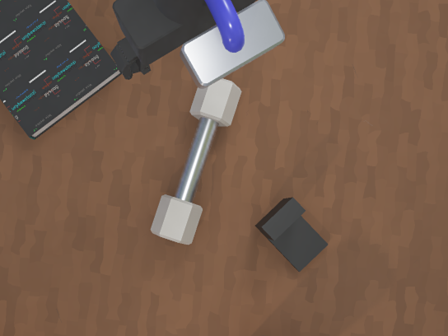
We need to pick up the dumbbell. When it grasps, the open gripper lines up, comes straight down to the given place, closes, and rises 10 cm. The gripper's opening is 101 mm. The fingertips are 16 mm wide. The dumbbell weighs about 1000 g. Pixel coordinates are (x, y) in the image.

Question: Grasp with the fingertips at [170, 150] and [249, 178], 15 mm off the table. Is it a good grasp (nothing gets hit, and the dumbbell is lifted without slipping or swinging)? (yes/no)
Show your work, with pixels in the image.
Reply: Way in: clear.
The fingers overlap it by 19 mm from their tips.
Width at the pads: 23 mm
Once gripped, the pads press on it head-on.
Weight: about 1000 g
Center of mass: [196, 160], 2 mm horizontally from the middle of where it's gripped
The pads can hold that.
Answer: yes
